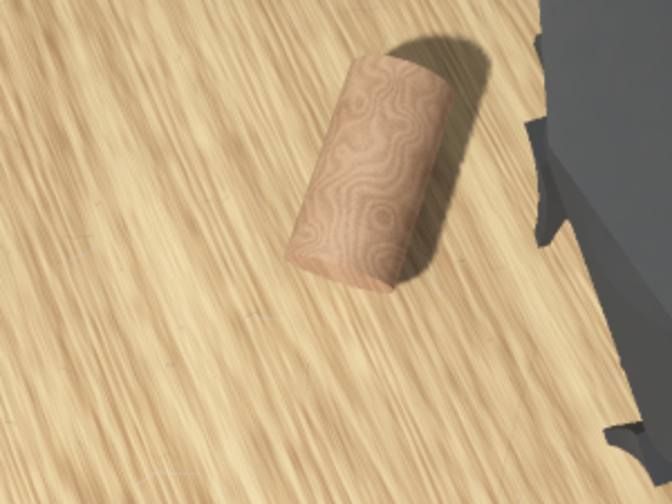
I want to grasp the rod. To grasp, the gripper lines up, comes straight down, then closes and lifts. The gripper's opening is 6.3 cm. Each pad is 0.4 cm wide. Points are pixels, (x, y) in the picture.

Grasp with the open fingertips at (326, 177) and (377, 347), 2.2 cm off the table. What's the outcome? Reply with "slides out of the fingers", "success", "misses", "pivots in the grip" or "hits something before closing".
hits something before closing
